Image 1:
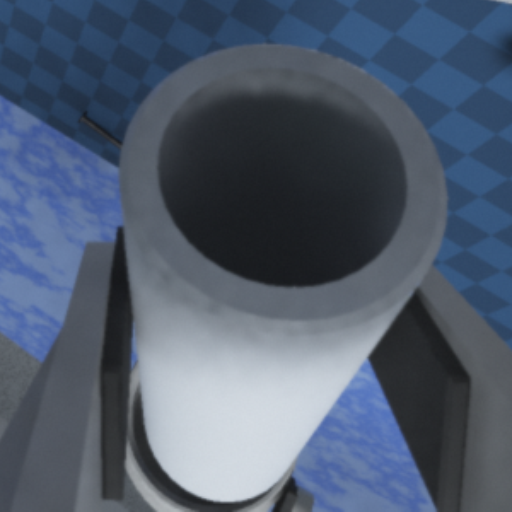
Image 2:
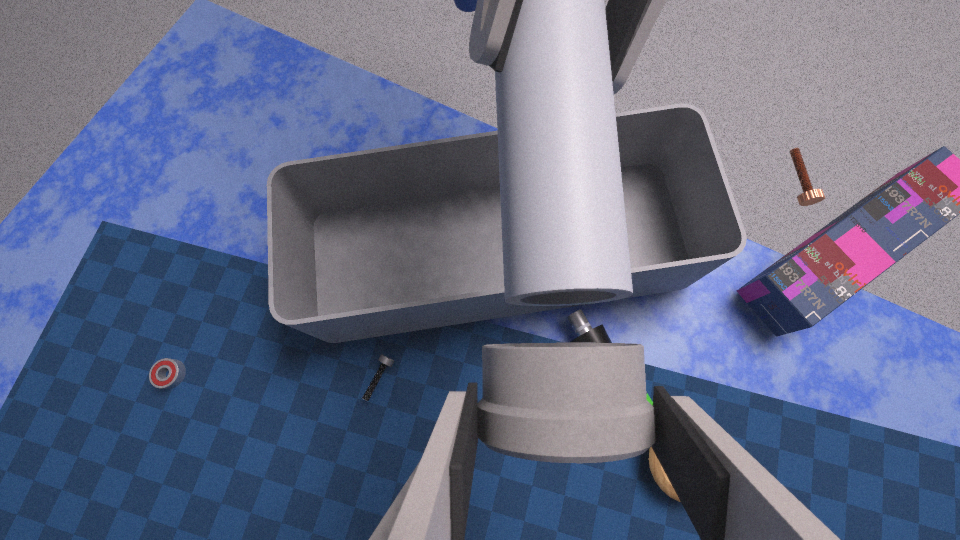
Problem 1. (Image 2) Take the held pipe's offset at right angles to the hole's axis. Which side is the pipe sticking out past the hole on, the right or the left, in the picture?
right
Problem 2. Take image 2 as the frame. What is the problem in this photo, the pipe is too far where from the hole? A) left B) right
B
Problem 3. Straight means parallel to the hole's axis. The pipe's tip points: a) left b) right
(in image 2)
b
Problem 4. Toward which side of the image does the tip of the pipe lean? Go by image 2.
Right
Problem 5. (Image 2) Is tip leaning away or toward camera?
toward
